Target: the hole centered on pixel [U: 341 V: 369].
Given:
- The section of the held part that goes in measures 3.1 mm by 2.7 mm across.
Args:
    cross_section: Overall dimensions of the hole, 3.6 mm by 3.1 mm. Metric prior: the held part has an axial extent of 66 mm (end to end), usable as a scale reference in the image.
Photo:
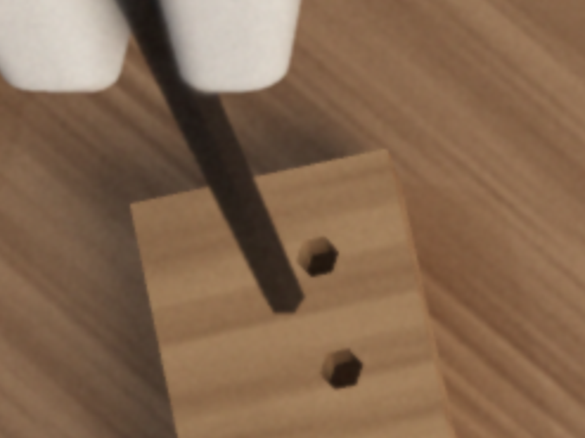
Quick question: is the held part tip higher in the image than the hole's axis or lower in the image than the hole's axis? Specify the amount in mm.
3 mm higher
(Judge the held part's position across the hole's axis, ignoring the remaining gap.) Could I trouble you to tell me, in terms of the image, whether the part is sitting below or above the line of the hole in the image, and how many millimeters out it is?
Above, 3 mm
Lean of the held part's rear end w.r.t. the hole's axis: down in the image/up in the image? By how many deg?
3° up
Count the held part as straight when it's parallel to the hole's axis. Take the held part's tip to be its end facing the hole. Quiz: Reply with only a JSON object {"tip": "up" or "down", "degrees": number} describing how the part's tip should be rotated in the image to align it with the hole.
{"tip": "up", "degrees": 3}
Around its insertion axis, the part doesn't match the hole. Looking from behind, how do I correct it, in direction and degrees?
Counter-clockwise by 12°
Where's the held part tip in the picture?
[284, 297]
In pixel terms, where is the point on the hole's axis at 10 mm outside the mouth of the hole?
[317, 335]
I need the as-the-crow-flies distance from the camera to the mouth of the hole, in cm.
14.2 cm
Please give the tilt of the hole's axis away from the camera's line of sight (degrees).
18
